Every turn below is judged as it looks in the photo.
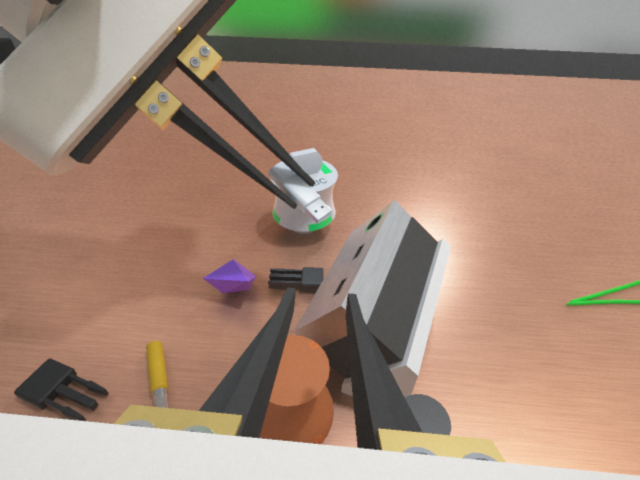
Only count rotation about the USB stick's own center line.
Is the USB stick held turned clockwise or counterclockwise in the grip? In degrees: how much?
Clockwise, 22.1°
